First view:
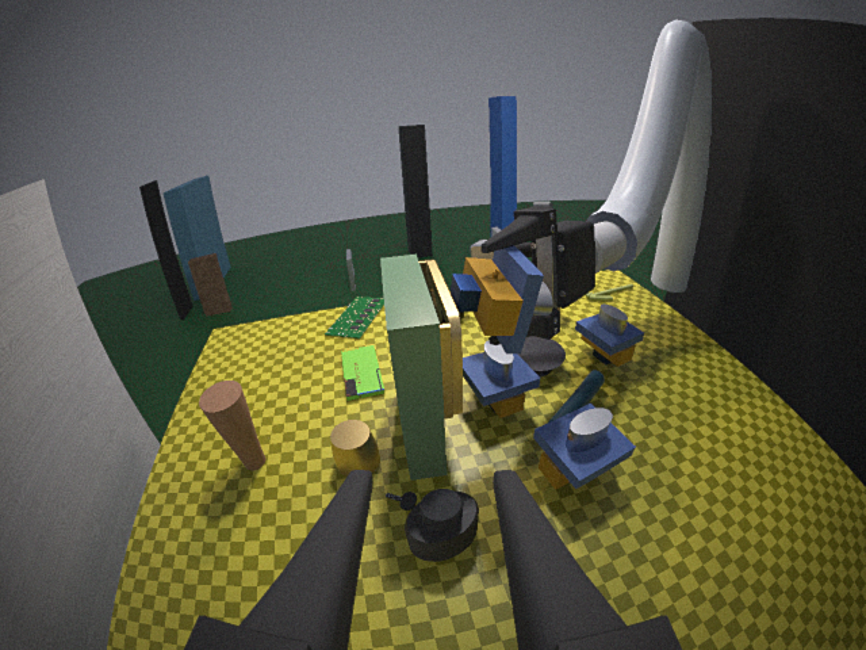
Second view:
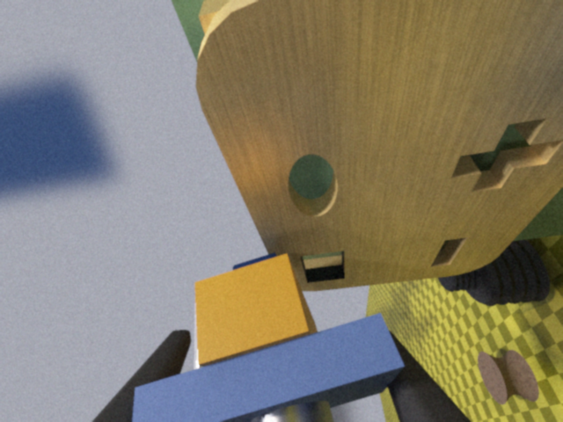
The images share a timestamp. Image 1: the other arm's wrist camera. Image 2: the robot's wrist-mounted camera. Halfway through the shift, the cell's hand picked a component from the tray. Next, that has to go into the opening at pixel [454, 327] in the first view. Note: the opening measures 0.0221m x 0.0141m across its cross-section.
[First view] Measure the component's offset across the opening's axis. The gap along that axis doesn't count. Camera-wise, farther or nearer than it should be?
Nearer

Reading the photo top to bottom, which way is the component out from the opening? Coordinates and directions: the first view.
Toward the top

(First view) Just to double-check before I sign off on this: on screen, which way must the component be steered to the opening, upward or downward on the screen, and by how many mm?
Downward, 20.8 mm

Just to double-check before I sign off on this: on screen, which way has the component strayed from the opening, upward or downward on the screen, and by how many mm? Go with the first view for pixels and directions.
Upward, 20.8 mm

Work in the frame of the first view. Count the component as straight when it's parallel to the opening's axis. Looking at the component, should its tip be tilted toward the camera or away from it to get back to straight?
away

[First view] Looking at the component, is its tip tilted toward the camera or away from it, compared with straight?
toward

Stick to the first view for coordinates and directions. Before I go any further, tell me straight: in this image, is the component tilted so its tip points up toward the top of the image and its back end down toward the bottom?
Yes
